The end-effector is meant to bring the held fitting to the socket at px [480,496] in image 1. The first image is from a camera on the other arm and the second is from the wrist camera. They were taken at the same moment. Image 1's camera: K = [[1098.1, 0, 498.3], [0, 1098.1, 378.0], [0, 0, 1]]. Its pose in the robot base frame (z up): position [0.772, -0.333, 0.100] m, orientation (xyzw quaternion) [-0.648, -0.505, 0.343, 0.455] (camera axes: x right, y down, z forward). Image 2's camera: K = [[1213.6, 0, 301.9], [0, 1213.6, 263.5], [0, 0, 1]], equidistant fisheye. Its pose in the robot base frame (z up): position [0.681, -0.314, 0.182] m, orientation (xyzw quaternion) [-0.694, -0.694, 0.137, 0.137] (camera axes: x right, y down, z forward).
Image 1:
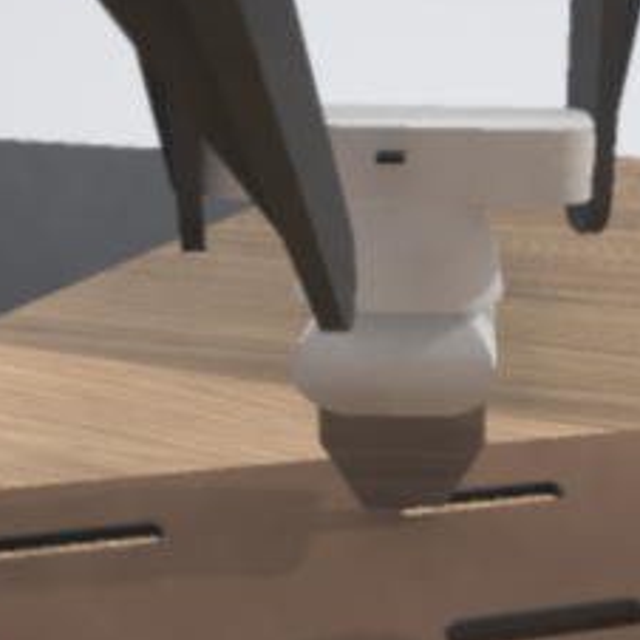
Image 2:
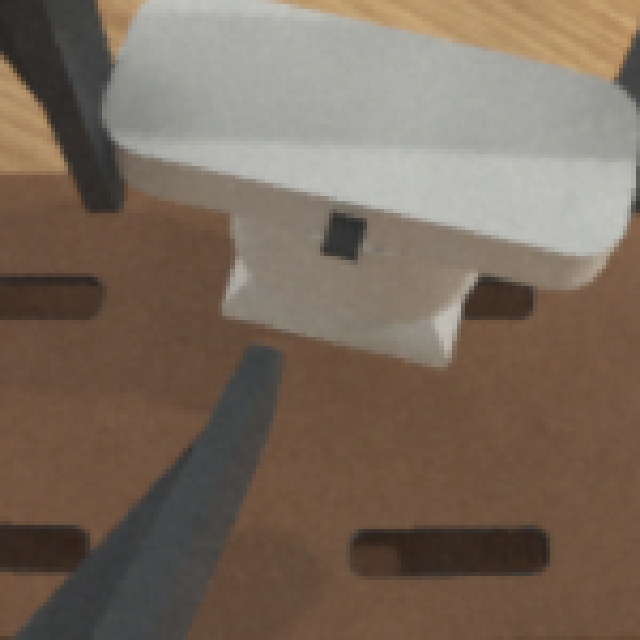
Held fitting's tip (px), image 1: (403, 505)
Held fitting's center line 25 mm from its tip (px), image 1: (401, 352)
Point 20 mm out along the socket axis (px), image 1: (482, 379)
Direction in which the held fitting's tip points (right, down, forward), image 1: [-0.02, 0.93, 0.37]
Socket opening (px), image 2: (441, 297)
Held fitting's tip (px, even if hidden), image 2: (351, 311)
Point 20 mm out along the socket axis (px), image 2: (457, 242)
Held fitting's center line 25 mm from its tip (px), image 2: (359, 245)
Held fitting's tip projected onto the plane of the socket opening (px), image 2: (351, 315)
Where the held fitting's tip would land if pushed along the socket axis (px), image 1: (403, 512)
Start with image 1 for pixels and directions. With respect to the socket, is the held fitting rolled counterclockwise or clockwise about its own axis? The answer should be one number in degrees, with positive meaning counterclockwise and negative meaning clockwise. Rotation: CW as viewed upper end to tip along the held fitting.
-14
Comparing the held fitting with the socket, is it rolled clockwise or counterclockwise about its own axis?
Clockwise
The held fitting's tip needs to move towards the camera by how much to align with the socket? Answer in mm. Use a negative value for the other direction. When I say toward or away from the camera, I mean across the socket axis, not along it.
-5.2
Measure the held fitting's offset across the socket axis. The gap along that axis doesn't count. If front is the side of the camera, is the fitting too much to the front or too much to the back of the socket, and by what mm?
Too much to the front, 5.2 mm.
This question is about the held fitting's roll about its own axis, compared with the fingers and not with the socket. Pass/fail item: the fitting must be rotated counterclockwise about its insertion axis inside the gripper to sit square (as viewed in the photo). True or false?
True
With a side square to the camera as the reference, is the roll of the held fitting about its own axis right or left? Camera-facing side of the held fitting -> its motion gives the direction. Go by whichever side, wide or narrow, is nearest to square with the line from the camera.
Left
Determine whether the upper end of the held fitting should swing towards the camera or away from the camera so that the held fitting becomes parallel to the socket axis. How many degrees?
1 degree away
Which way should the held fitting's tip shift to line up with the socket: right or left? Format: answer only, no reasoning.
Right
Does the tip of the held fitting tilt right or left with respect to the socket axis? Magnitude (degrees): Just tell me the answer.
0 degrees
